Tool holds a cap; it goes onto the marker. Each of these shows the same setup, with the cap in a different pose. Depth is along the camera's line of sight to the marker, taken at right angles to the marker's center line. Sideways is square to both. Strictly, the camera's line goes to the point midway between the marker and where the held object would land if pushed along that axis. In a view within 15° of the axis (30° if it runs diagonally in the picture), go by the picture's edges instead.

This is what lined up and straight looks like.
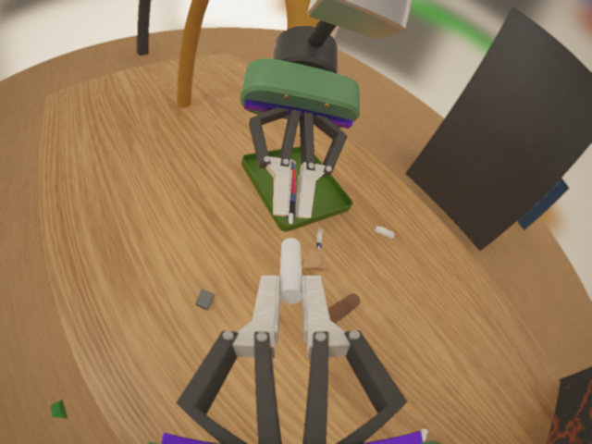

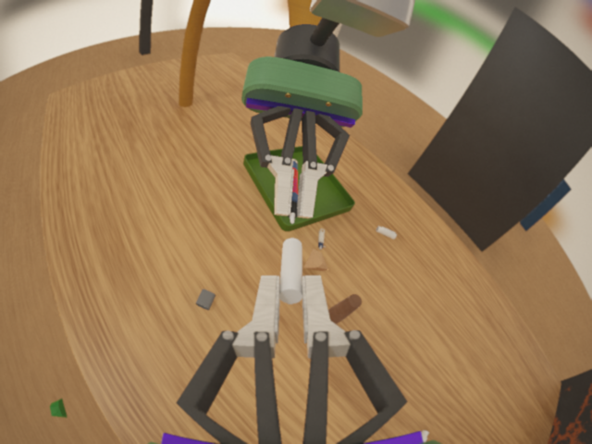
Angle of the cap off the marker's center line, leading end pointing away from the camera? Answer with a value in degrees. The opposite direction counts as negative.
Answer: -0.1
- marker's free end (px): [292, 221]
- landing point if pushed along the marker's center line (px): [292, 223]
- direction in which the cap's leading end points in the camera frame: [0.01, -0.55, 0.83]
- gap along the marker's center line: 26.6 mm

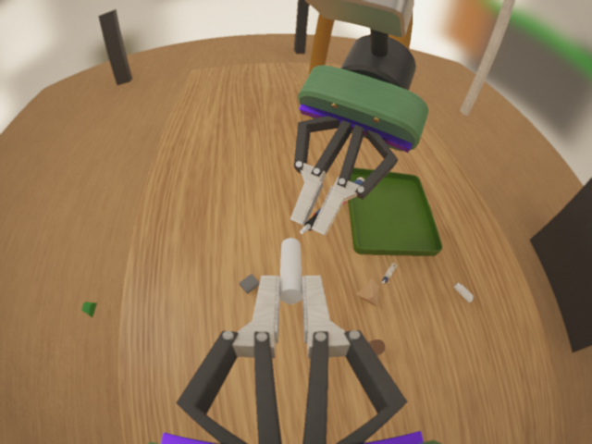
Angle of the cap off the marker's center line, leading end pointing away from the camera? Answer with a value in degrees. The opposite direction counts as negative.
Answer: 20.5
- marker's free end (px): [301, 232]
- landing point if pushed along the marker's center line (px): [306, 232]
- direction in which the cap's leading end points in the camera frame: [-0.02, -0.55, 0.83]
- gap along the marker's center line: 19.7 mm

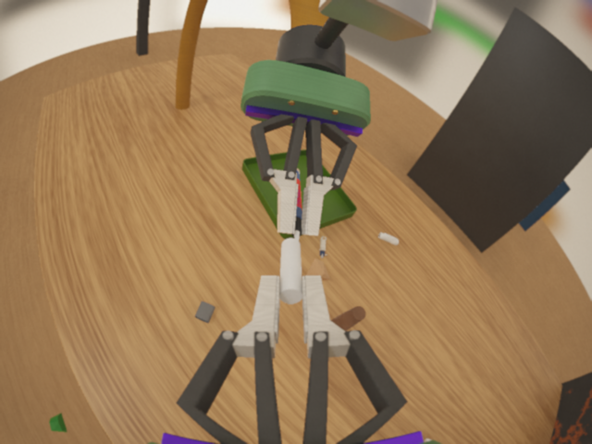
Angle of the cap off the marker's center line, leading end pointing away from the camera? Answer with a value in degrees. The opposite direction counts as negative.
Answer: 0.0
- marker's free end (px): [296, 241]
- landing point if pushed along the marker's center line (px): [290, 238]
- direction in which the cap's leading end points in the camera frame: [-0.02, -0.55, 0.83]
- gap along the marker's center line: 8.1 mm

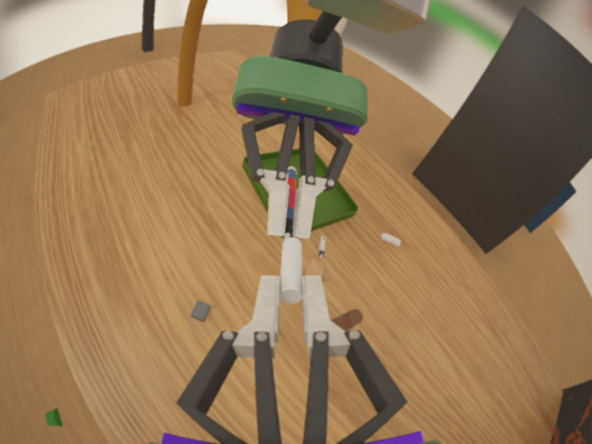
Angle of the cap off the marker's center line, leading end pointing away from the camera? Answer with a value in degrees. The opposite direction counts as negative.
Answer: -0.4
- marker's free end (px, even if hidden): [286, 244]
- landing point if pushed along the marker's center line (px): [292, 242]
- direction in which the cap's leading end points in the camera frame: [0.00, -0.57, 0.82]
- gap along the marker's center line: 2.0 mm

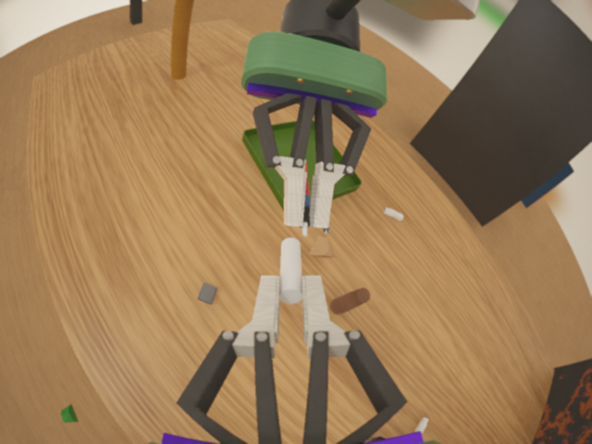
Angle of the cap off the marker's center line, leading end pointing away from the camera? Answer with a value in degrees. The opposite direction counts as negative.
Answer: 7.6
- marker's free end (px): [305, 234]
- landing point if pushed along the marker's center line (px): [290, 242]
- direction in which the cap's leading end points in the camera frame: [-0.02, -0.56, 0.83]
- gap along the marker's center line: 1.9 mm

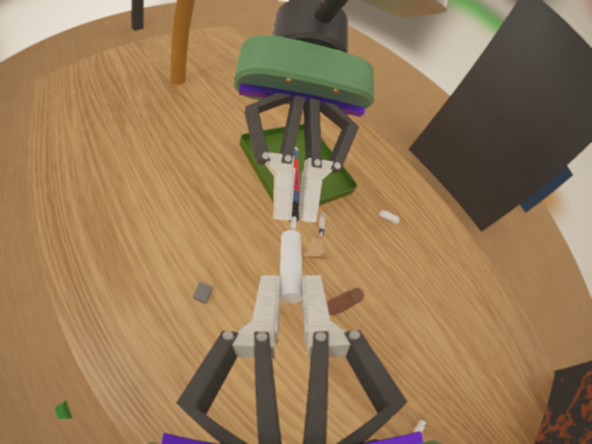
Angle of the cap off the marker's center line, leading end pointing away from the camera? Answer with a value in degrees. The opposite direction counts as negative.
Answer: -6.8
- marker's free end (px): [293, 228]
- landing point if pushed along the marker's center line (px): [291, 228]
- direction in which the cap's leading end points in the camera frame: [-0.01, -0.73, 0.68]
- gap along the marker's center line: 7.9 mm

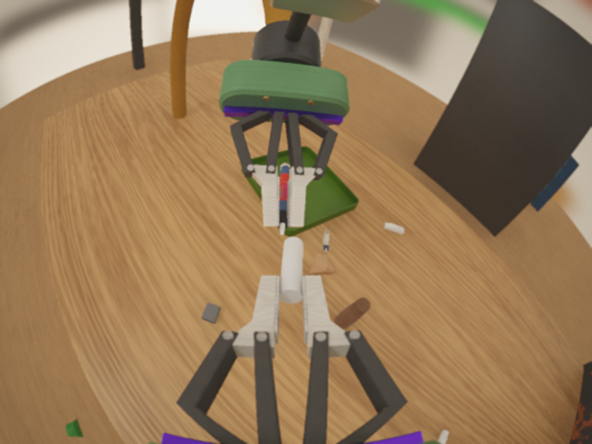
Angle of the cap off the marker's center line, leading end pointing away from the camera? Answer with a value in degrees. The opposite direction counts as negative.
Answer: -2.1
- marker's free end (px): [281, 233]
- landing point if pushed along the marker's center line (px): [293, 233]
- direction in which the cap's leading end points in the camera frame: [0.03, -0.58, 0.82]
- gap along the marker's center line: 12.3 mm
